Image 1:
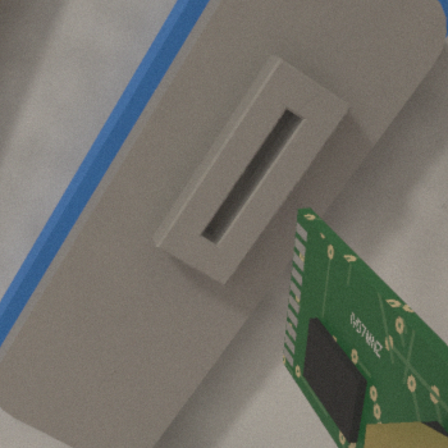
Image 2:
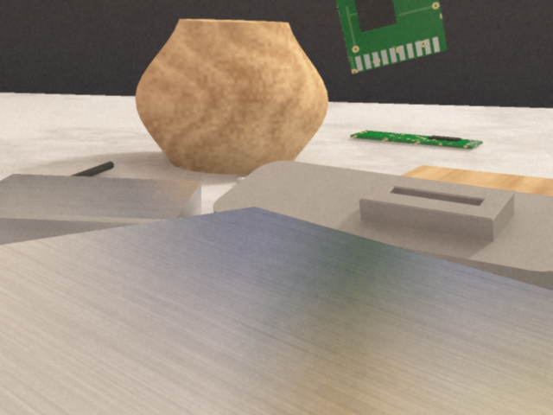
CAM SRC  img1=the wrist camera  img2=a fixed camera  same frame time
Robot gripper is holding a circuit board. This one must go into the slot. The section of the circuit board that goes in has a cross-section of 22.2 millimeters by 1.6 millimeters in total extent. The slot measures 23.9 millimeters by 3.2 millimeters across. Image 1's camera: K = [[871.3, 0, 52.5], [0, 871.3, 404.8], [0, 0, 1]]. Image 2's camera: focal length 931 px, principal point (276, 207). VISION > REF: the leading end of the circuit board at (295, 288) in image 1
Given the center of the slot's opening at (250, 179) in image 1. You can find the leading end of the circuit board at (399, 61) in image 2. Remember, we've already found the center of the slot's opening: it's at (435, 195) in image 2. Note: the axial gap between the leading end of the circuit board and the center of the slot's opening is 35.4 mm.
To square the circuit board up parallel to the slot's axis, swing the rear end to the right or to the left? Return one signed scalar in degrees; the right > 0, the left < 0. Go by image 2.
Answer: 5

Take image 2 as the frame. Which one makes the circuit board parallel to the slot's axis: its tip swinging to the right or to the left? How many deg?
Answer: left, 5°

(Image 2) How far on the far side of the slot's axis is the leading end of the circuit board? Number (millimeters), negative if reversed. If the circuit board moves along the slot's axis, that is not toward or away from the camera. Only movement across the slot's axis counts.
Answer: 0

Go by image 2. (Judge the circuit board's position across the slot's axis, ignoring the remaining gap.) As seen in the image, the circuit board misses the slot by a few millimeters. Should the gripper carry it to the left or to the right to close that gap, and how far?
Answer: To the right, 6 mm

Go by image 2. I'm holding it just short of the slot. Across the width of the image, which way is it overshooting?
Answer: To the left.

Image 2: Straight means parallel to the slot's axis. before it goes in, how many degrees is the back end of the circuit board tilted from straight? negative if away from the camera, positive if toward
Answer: +7°

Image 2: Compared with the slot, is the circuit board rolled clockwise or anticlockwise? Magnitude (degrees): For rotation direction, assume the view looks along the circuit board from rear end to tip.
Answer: anticlockwise, 34°

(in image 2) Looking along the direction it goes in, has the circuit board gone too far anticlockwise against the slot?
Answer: Yes

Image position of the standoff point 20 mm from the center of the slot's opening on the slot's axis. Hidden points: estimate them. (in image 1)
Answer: (278, 211)

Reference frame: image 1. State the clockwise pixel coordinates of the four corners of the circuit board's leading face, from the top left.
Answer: (297, 208), (309, 206), (293, 360), (282, 361)

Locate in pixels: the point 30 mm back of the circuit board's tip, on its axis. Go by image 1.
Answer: (393, 414)

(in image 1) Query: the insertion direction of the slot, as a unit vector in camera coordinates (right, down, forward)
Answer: [0.00, -0.46, 0.89]

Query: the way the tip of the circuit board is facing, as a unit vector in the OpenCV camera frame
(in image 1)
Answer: [-0.11, -0.54, 0.83]

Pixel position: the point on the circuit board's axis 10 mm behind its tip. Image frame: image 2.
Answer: (391, 21)

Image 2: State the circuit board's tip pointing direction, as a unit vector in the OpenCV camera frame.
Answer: [0.24, 0.81, 0.54]

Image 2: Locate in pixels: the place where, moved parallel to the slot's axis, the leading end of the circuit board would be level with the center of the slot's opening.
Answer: (409, 197)

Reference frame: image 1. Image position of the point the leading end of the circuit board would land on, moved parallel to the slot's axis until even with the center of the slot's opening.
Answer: (243, 217)

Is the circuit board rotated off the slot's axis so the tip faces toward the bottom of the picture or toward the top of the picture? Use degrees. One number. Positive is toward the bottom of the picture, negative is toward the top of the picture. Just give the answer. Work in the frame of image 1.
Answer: -6

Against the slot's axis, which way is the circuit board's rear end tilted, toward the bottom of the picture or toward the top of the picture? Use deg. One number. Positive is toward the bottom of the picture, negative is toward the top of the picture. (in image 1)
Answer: 6

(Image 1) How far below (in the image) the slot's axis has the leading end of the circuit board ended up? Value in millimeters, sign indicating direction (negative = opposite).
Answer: 6

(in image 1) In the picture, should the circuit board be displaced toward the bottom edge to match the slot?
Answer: No
